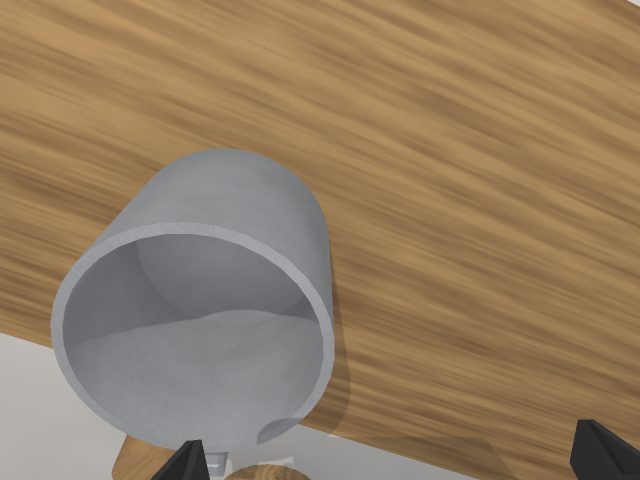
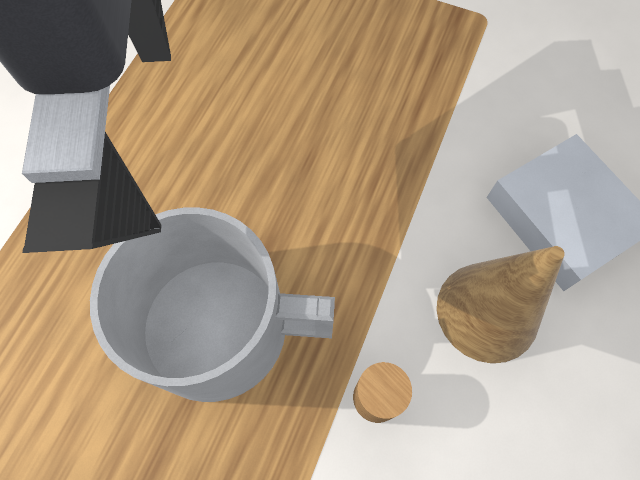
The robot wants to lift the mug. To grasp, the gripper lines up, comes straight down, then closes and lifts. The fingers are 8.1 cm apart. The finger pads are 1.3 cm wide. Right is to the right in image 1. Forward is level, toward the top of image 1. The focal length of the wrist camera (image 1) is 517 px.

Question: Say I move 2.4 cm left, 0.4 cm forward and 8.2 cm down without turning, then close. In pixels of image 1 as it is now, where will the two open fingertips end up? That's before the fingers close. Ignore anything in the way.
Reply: [181, 269] and [406, 255]

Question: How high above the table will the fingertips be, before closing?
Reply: 4.0 cm

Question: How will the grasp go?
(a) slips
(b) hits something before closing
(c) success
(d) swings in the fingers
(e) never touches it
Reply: c

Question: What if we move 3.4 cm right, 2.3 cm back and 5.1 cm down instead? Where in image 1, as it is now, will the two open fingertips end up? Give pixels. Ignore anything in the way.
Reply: [343, 386] and [590, 372]

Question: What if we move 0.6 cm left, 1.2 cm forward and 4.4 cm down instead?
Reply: [211, 307] and [491, 291]

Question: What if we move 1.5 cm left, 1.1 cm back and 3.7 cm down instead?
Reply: [181, 386] and [456, 371]

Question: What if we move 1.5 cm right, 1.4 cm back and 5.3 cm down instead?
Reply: [287, 359] and [536, 345]

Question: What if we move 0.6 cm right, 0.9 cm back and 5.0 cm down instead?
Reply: [256, 354] and [513, 340]

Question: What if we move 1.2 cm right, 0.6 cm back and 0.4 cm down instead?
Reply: [263, 467] and [613, 449]

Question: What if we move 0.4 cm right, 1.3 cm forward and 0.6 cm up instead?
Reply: [213, 438] and [622, 416]
